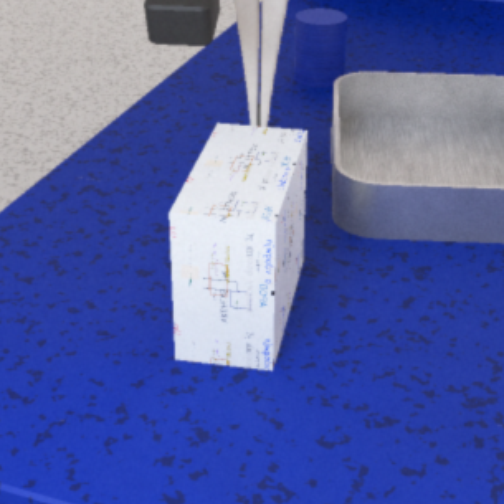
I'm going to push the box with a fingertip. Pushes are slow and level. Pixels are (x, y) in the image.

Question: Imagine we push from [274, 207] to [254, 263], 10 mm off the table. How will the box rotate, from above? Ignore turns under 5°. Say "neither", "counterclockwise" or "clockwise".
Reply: neither
